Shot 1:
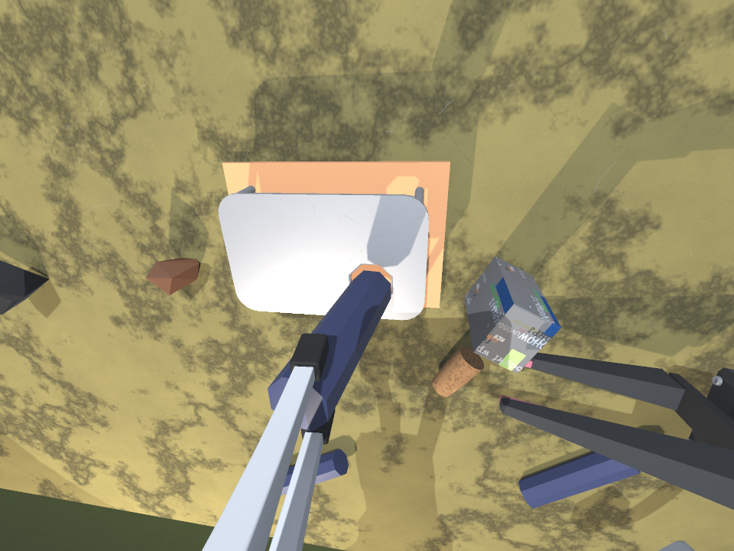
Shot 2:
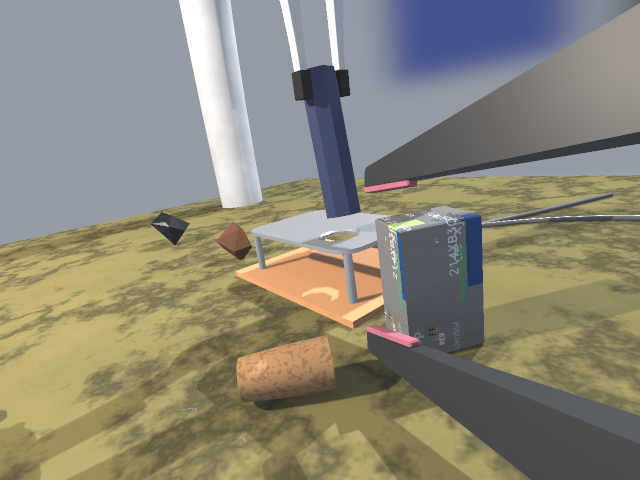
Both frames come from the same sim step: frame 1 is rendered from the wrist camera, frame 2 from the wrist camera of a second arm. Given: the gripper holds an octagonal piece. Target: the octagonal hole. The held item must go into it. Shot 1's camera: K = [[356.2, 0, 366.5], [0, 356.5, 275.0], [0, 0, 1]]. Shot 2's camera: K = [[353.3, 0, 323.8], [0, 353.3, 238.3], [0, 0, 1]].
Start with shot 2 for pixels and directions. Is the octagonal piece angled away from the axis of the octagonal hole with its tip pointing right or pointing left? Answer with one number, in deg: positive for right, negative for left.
3

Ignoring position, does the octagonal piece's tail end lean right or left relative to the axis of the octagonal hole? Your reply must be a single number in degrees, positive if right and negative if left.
-3

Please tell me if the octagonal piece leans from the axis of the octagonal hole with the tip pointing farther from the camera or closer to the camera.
closer
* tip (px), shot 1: [371, 288]
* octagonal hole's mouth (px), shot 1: [370, 284]
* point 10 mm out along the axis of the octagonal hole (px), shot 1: [368, 293]
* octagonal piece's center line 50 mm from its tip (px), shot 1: [336, 344]
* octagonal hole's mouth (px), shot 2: [339, 234]
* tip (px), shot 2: [344, 214]
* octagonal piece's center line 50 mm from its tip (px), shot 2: [328, 130]
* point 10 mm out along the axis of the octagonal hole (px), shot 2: [337, 218]
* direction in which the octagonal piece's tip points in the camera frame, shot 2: [0.19, 0.97, 0.13]
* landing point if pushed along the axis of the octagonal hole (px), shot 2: [346, 233]
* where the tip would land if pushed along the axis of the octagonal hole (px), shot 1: [375, 278]
